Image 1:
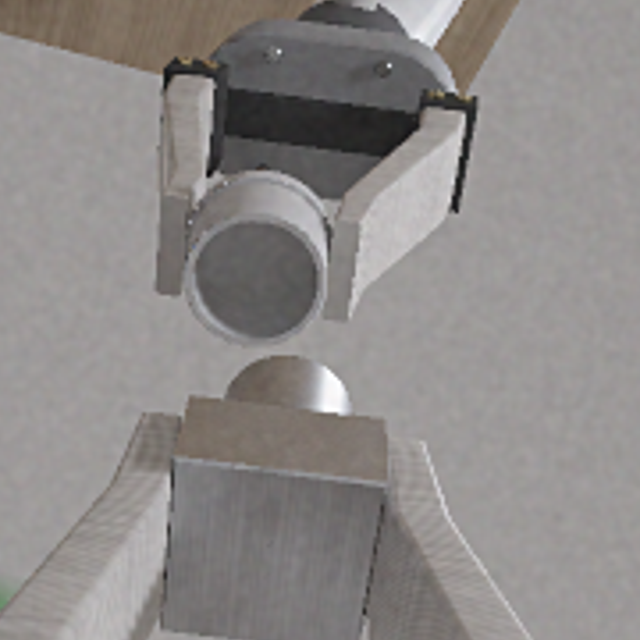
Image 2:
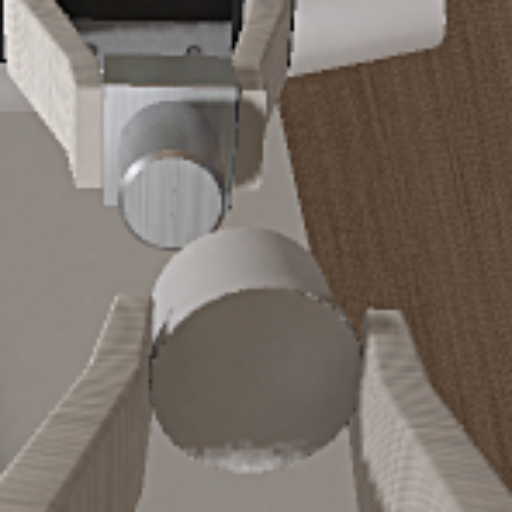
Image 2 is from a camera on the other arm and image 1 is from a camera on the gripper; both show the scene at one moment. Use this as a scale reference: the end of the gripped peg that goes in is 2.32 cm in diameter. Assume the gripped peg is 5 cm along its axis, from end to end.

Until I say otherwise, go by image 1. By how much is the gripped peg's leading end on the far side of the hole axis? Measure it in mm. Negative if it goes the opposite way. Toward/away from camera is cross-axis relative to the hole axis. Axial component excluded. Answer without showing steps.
3.8
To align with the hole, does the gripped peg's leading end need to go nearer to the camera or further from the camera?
nearer
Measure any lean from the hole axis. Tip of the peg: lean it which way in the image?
Left
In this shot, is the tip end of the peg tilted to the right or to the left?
It's tilted to the right.
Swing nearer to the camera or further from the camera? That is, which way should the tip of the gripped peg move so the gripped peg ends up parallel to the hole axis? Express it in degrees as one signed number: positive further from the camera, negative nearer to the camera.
-1.2
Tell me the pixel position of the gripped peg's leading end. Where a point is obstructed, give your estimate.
[286, 410]
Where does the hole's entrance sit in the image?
[255, 282]
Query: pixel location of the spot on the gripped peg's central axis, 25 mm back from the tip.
[278, 478]
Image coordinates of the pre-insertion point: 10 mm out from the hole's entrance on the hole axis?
[253, 299]
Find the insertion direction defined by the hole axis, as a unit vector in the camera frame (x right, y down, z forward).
[0.06, -0.50, 0.86]
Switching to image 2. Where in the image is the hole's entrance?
[239, 308]
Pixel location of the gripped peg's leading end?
[172, 204]
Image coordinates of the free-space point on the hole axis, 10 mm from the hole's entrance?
[233, 281]
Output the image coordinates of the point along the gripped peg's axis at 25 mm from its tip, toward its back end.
[169, 156]
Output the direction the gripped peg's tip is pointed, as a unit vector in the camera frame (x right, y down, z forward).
[0.05, 0.55, -0.83]
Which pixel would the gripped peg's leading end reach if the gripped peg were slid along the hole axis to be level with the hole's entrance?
[193, 325]
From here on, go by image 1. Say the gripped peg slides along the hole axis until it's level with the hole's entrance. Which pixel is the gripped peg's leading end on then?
[289, 300]
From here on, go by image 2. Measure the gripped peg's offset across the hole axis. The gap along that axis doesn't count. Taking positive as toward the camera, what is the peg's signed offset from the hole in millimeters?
-1.6 mm
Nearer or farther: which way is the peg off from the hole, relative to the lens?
Farther
